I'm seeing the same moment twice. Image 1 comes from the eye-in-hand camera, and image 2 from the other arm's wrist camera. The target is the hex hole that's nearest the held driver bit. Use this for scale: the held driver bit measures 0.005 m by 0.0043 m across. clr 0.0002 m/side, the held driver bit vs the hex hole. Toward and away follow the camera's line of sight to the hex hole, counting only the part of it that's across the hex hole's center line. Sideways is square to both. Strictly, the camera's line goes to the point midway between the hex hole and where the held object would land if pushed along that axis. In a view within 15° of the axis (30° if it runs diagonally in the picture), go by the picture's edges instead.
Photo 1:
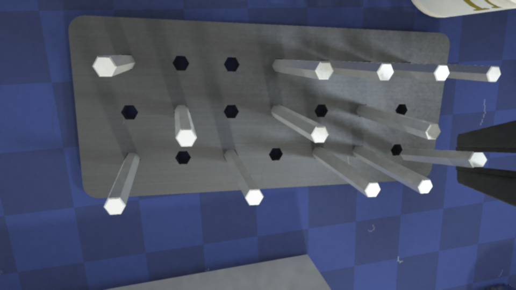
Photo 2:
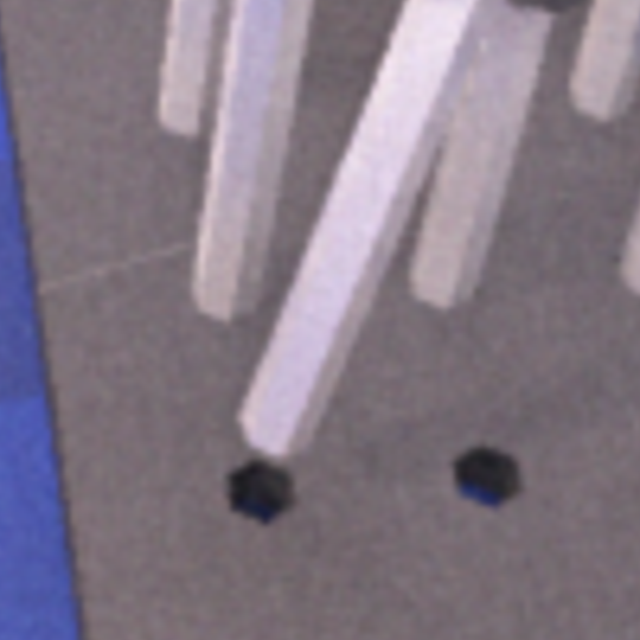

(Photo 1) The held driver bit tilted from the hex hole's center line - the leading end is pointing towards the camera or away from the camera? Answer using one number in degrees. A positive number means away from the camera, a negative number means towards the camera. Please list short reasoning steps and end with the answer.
If it were straight, the held driver bit would be seen about 39° from end-on
It's seen about 22° from end-on
Its back end leans 39 - 22 = 17° towards the camera, so its leading end points away from the camera
Answer: 17

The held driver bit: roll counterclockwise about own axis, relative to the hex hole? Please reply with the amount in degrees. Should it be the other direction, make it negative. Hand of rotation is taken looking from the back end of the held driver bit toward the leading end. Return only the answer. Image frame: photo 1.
0

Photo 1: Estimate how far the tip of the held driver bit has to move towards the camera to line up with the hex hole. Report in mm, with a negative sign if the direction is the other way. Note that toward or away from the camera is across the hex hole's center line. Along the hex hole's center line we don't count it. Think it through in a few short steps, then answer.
Photo 1: leading end at [406, 154], hex hole at [396, 149]
Photo 2: leading end at [272, 435], hex hole at [261, 490]
Let g be the gap along the axis, d the offset away from photo 1's camera, and s the offset downward in photo 1
s ≈ 0.1 mm
In photo 1 it looks 4.0 mm out along the axis: 0.6 g + 0.8 d = 4.0
In photo 2 it looks 3.8 mm out along the axis: 0.54 g - 0.84 d + 0.05 s = 3.8
Solving: g = 6.8 mm, d = -0.1 mm
Answer: -0.1

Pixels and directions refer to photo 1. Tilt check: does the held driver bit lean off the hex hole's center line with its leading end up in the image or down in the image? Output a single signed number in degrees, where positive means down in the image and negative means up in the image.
8
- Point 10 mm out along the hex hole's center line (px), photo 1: [412, 156]
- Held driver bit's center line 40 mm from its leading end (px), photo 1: [465, 158]
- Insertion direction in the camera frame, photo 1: [-0.23, -0.24, 0.94]
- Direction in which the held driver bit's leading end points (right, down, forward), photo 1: [0.00, 0.00, 1.00]
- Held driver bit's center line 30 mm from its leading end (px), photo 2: [420, 80]
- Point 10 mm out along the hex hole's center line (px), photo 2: [278, 410]
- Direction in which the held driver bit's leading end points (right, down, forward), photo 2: [-0.18, 0.66, 0.73]
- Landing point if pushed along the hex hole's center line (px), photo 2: [260, 488]
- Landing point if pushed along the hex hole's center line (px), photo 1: [396, 149]
